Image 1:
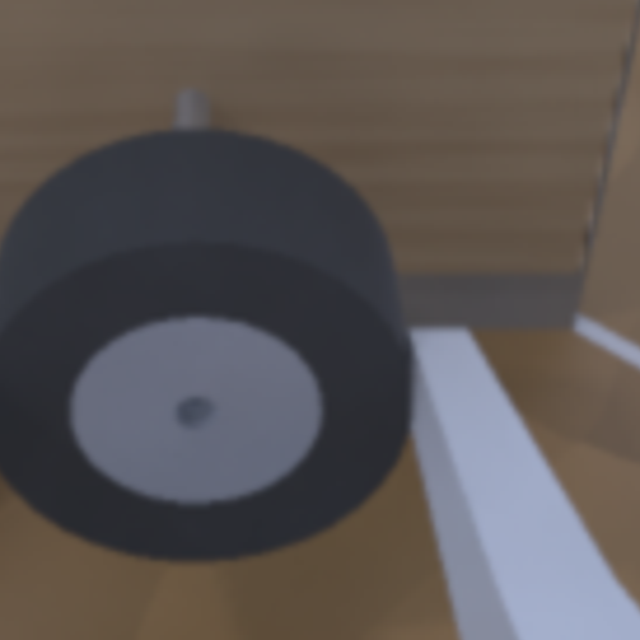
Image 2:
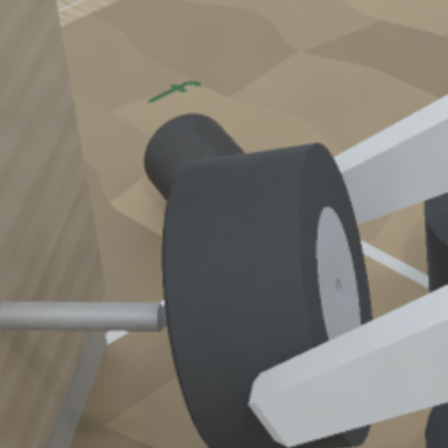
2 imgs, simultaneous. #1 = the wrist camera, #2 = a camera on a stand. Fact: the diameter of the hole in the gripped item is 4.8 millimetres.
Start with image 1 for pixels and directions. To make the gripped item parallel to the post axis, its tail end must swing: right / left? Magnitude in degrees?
1° left
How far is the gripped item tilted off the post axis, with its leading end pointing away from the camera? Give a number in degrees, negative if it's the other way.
+9
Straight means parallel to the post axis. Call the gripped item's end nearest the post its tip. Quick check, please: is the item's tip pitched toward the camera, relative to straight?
No
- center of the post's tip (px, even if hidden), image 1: [190, 251]
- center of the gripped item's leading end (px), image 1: [194, 290]
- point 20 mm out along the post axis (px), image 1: [188, 383]
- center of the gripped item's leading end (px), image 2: [209, 310]
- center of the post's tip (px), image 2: [166, 317]
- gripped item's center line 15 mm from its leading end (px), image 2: [302, 298]
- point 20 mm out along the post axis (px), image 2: [292, 318]
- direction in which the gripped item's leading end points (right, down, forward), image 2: [-0.97, 0.15, 0.21]
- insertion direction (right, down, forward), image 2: [-0.99, 0.00, 0.14]
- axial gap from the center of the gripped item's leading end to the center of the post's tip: 7.0 mm
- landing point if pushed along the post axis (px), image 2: [165, 310]
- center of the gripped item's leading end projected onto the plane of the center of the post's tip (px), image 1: [194, 246]
